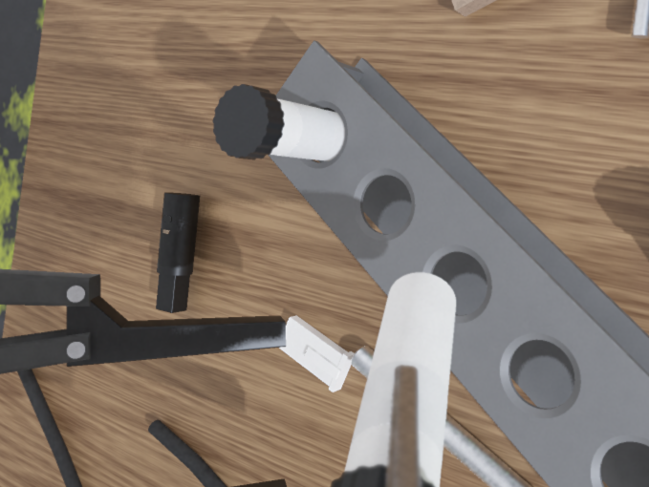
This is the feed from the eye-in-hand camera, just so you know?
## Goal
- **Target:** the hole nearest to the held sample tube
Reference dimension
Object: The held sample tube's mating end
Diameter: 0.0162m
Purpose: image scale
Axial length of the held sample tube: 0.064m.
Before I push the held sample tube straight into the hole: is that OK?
No. Swing the held sample tube's back end 33 degrees up in the image and 13 degrees away from the camera, pivoting on its leading end. Move the held sample tube 1.7 mm up in the image and 3.7 mm away from the camera. Then guide it straight in.
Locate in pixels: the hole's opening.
[455, 283]
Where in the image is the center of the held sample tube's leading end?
[422, 298]
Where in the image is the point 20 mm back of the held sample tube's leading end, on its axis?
[413, 354]
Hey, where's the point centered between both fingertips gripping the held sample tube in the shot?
[399, 449]
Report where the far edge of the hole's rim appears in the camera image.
[428, 290]
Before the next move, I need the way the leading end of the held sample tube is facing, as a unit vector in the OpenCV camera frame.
[0.12, -0.43, 0.90]
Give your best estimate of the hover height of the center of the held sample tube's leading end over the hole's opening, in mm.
27.5 mm
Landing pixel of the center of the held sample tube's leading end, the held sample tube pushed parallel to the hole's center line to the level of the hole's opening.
[468, 287]
